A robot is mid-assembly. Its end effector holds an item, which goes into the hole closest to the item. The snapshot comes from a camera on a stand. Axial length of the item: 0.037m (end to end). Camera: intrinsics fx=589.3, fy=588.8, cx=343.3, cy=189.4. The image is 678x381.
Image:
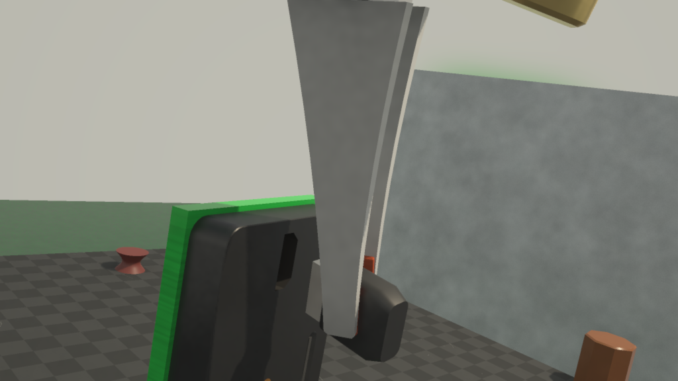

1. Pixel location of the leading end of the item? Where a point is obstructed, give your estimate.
(318, 283)
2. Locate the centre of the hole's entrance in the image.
(287, 260)
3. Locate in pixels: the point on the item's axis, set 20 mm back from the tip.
(356, 308)
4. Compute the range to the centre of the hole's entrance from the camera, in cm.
22.2 cm
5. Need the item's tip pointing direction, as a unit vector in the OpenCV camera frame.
[-0.70, -0.33, 0.63]
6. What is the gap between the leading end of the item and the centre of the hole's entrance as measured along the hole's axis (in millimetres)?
12.5
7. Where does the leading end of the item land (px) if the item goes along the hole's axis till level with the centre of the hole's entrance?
(290, 274)
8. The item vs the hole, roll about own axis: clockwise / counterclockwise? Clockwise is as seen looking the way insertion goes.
Counterclockwise
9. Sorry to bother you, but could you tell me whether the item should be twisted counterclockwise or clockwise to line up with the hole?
Clockwise
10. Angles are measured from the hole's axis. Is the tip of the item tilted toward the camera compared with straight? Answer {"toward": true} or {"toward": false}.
{"toward": false}
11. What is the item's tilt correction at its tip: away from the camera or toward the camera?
The tip needs 11.7° toward the camera.
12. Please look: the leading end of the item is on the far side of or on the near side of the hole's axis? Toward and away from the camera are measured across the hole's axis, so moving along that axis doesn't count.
Far side
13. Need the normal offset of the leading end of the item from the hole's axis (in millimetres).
6.9
